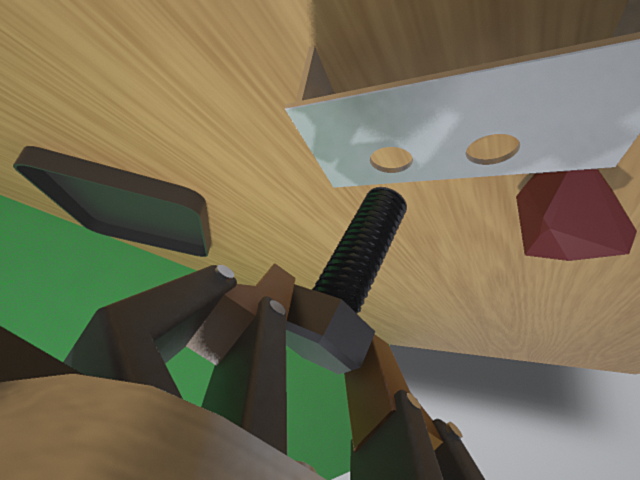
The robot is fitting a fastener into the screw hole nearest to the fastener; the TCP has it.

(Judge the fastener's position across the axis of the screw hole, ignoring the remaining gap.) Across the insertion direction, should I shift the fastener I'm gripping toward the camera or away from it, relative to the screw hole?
I should shift it away from the camera.

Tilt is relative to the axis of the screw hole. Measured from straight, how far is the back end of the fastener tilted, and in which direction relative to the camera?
15°, toward the camera

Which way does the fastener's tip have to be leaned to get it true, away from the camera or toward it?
Toward

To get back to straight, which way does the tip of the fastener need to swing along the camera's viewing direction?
Toward the camera

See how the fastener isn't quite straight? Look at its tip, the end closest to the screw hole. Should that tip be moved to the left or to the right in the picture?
Left

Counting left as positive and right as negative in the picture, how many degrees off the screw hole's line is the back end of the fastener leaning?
16°

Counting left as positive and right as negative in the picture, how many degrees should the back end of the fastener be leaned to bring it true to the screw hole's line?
-16°
